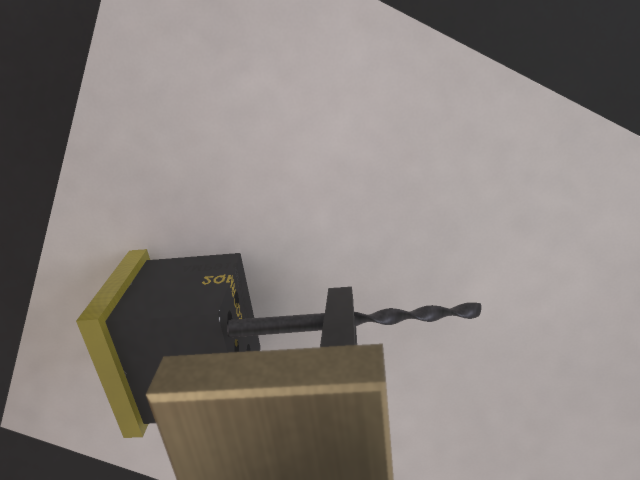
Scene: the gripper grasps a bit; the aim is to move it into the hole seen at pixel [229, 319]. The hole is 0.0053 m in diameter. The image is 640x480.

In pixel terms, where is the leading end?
[227, 328]
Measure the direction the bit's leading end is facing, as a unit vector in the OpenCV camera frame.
[-0.99, 0.06, -0.12]
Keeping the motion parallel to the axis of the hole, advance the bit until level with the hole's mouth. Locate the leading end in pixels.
[221, 329]
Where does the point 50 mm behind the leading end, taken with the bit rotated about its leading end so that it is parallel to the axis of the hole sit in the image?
[409, 317]
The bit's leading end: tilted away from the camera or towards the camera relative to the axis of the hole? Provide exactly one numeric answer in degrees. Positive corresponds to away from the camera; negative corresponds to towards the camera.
-13
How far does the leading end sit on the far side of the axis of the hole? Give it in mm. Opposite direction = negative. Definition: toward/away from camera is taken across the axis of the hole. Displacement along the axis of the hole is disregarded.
-9
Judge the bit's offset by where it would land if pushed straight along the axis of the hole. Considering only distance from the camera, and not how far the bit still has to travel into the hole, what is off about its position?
It is too close to the camera
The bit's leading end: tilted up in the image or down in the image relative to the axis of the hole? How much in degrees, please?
0 degrees
